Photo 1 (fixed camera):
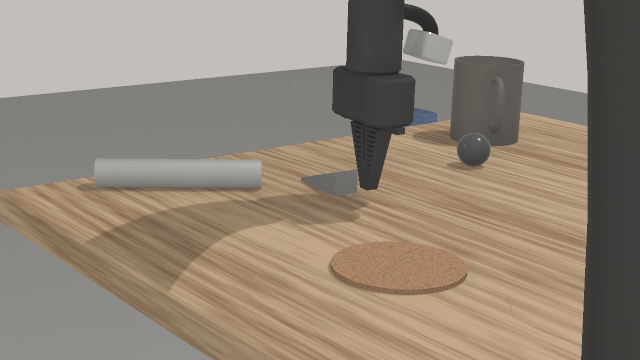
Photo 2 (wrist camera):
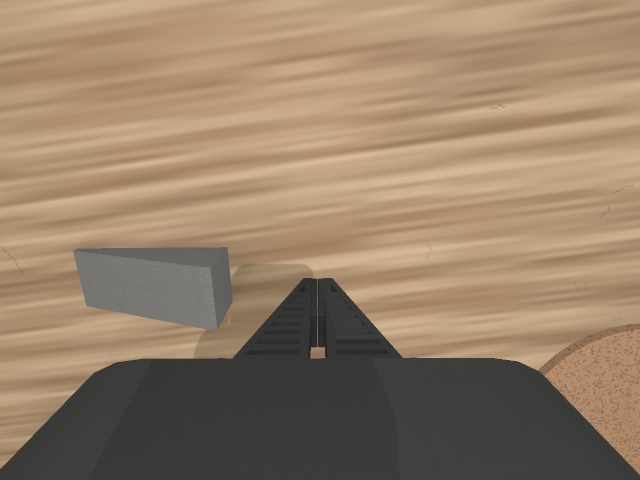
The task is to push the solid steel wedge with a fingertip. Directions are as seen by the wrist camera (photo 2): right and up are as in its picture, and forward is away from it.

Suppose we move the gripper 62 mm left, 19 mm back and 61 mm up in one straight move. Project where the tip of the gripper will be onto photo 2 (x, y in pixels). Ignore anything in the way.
[124, 114]

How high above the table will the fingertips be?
16 mm

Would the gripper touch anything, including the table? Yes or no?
No

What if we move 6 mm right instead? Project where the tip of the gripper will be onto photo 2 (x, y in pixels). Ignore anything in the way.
[332, 291]
